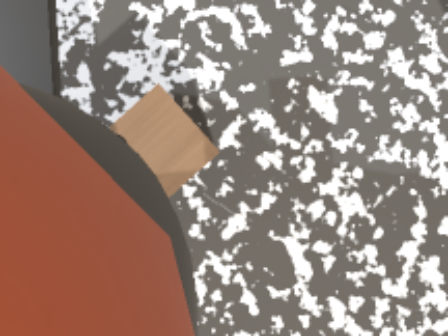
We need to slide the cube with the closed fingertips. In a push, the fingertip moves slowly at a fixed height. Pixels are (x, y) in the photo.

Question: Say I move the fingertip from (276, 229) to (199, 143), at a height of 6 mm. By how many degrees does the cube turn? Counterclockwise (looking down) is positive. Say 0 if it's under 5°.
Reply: 36
